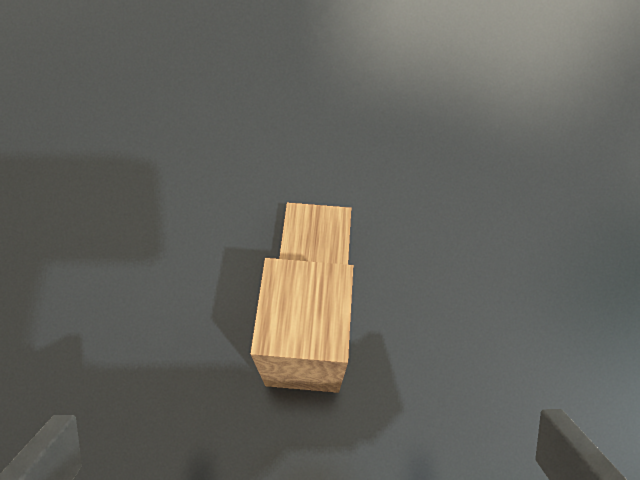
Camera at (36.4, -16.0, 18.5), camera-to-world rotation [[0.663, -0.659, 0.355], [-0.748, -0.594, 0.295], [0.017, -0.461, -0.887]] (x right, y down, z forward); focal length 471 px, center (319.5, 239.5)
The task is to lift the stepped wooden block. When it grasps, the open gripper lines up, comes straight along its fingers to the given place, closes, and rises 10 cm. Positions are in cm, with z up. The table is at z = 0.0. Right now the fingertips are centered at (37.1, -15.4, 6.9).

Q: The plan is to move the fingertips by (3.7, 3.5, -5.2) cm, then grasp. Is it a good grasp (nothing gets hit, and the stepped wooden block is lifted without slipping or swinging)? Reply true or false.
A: true

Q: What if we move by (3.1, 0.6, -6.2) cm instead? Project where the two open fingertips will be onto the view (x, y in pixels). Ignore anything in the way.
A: (215, 375) and (494, 372)

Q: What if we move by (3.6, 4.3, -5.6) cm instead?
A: (157, 296) and (425, 294)

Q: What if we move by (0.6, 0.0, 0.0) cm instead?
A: (101, 420) and (548, 414)
